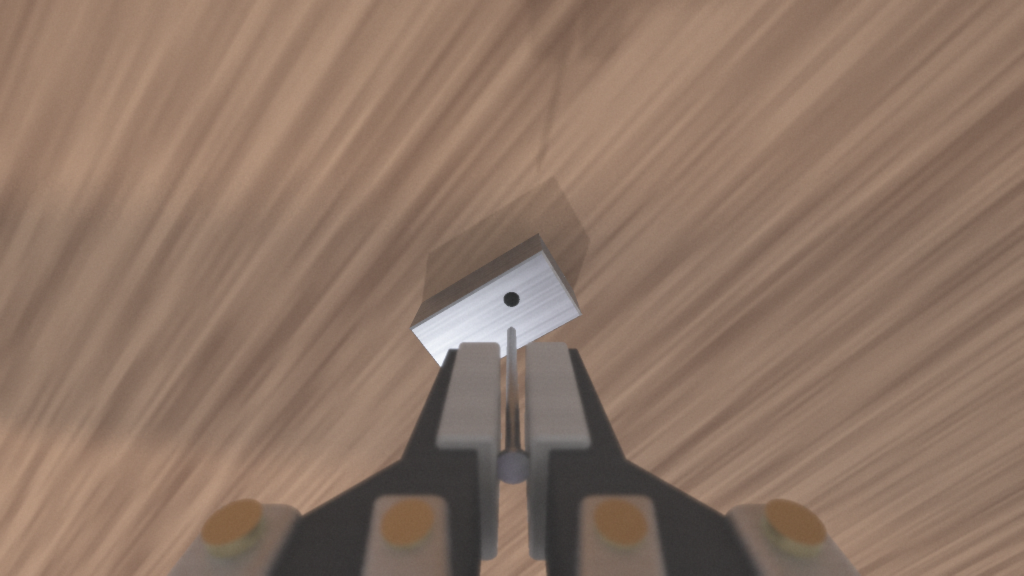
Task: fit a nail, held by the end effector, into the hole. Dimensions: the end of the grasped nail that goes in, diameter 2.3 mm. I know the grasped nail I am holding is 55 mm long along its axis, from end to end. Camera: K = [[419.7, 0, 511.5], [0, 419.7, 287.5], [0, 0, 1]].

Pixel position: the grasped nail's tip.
(511, 326)

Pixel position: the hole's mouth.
(511, 299)

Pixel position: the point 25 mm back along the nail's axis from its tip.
(511, 369)

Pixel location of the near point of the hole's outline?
(511, 291)

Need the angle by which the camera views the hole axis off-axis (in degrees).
23

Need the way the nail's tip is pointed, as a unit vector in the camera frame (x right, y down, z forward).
[-0.01, -0.25, 0.97]

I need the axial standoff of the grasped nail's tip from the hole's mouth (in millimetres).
16.8

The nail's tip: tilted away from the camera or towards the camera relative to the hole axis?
Away

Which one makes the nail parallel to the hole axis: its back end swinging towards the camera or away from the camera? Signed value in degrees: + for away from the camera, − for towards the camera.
7

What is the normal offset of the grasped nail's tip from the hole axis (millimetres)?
0.5
